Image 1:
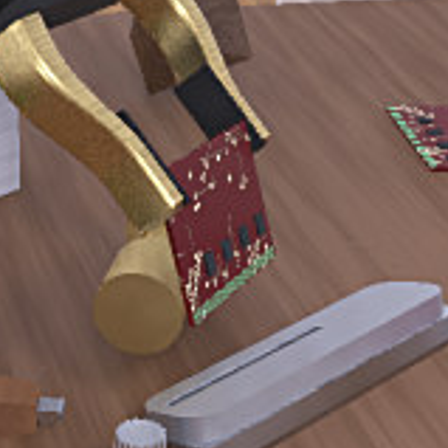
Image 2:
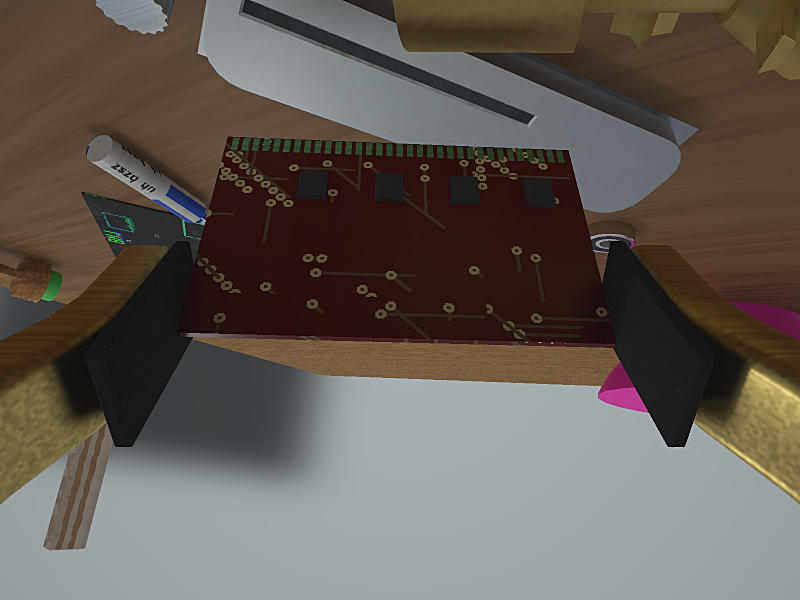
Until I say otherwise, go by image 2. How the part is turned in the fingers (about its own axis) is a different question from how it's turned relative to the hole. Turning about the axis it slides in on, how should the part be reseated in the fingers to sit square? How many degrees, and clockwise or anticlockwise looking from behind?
3 degrees anticlockwise
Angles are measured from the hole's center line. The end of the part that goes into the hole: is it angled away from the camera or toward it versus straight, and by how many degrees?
Away from the camera, 4°
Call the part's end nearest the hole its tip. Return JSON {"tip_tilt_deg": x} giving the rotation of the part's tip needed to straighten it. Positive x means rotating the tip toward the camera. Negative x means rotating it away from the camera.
{"tip_tilt_deg": 4}
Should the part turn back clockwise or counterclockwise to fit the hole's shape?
clockwise
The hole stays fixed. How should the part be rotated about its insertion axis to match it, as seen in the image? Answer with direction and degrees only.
clockwise 21 degrees
